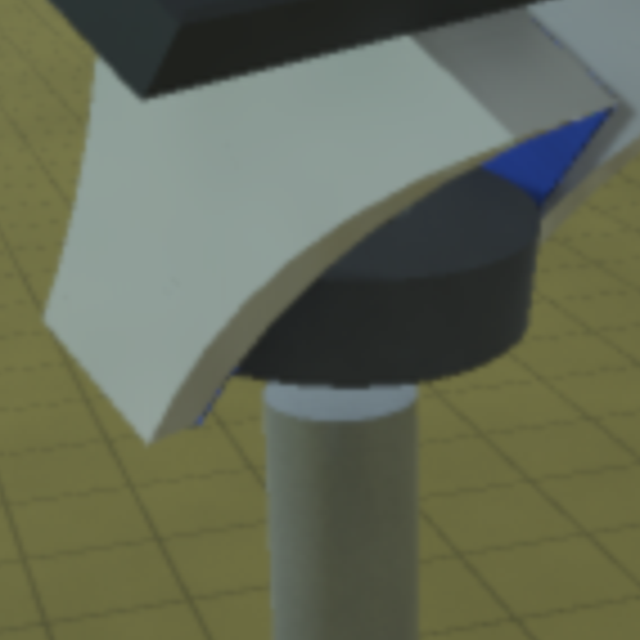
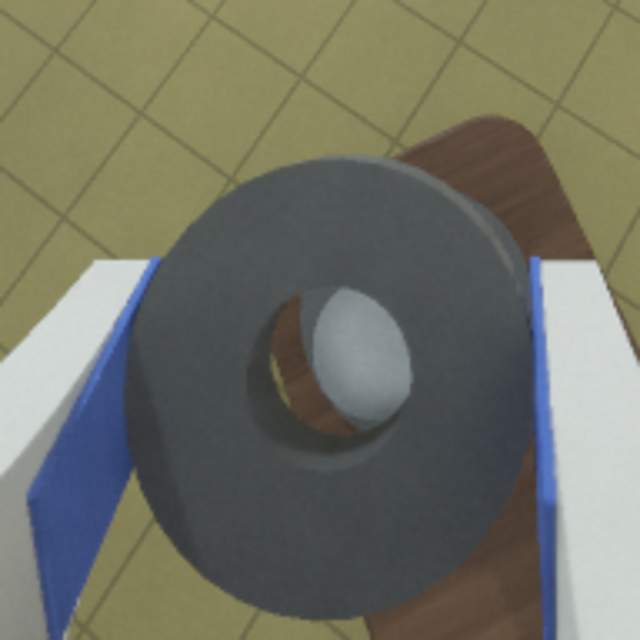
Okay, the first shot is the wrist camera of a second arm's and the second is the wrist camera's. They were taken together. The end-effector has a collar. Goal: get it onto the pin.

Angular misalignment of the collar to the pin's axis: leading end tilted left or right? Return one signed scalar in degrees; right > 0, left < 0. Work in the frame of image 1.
-5

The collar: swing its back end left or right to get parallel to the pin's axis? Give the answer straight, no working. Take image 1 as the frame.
left

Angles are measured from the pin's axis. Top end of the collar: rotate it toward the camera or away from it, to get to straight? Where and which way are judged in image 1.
Away

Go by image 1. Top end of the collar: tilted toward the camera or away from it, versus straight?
Toward

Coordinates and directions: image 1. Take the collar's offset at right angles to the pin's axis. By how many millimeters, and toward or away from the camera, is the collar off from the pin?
1.3 mm toward the camera.

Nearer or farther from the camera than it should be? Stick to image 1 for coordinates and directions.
nearer
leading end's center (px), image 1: (319, 298)
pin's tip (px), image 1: (340, 391)
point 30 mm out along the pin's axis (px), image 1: (333, 75)
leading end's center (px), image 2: (345, 350)
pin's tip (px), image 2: (377, 345)
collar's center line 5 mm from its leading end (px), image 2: (337, 363)
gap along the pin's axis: 9.7 mm
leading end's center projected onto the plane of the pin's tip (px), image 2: (358, 340)
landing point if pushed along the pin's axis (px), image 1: (321, 397)
